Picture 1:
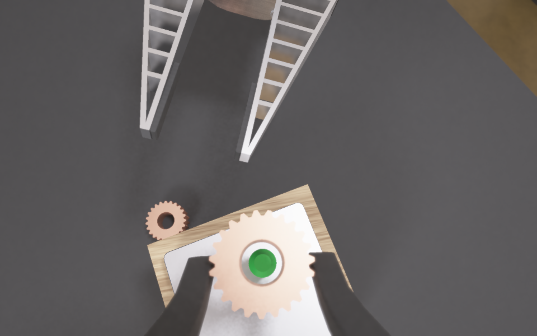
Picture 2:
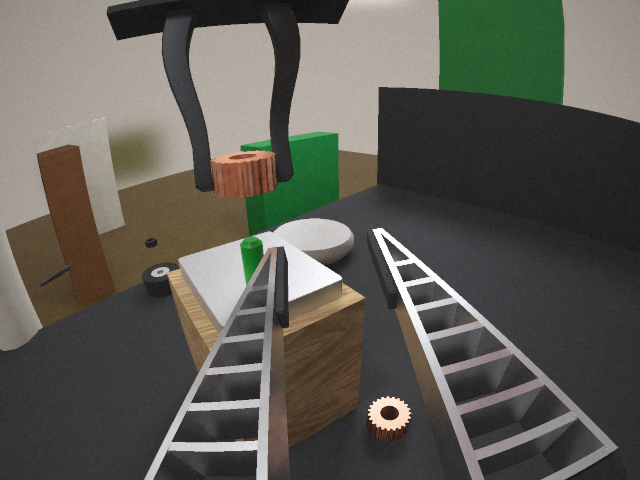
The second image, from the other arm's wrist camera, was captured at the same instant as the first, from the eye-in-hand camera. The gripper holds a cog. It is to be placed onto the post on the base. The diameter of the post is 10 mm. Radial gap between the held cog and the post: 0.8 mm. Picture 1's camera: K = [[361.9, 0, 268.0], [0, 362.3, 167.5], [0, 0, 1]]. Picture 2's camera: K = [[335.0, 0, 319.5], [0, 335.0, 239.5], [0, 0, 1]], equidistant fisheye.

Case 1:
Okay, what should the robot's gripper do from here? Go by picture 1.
It's lined up and straight, so push it straight on.
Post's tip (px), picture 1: (262, 262)
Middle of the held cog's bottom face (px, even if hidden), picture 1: (261, 262)
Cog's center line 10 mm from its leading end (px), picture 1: (261, 262)
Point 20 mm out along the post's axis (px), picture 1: (262, 262)
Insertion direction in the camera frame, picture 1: [-0.02, 0.27, 0.96]
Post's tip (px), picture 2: (250, 239)
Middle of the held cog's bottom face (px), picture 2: (245, 188)
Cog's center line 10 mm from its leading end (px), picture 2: (243, 164)
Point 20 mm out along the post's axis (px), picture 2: (245, 195)
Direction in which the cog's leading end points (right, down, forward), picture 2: [0.03, 0.91, 0.42]
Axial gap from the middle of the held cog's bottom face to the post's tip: 22.7 mm
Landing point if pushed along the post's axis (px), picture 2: (251, 238)
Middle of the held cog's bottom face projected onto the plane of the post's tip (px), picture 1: (261, 263)
